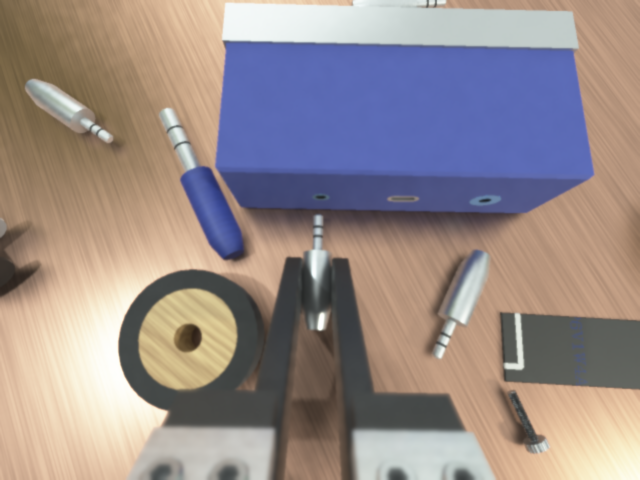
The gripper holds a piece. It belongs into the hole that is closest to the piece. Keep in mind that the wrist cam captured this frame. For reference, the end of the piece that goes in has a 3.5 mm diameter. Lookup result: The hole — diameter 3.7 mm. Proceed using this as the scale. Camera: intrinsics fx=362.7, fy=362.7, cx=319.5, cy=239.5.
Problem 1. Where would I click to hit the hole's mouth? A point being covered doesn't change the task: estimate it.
(320, 197)

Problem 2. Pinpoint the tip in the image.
(318, 215)

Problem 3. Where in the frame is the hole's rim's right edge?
(326, 197)

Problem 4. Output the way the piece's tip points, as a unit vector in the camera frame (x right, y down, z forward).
[0.02, -0.97, 0.23]

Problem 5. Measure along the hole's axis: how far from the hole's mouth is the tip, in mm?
4 mm

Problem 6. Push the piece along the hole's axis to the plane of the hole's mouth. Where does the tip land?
(318, 205)

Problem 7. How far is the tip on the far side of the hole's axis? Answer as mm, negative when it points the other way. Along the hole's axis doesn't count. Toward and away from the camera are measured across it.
9
